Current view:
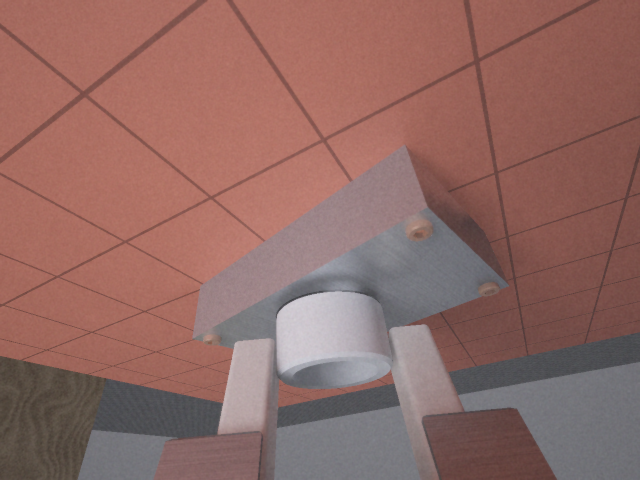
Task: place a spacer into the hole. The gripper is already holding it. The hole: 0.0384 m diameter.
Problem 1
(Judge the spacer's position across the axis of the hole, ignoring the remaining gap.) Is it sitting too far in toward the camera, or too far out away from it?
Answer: Too far in toward the camera
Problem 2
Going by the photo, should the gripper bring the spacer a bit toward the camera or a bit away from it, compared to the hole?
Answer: A bit away from the camera, 5.4 mm.
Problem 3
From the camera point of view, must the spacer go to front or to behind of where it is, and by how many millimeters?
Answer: To behind, 5.4 mm
